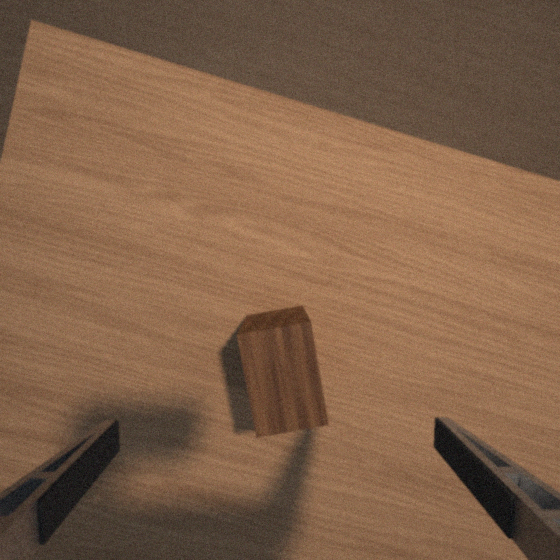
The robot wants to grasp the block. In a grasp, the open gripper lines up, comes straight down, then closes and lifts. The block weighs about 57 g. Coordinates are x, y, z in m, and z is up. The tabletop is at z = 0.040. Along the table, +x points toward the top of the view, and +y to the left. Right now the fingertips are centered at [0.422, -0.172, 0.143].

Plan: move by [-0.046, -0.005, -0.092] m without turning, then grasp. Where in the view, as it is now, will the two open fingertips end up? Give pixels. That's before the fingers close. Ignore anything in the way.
[203, 422] and [365, 421]

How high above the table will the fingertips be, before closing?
0.011 m

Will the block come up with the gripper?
No.

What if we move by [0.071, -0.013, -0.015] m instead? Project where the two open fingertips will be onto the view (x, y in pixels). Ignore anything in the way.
[171, 215] and [457, 214]

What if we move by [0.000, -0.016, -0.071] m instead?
[215, 360] and [399, 359]
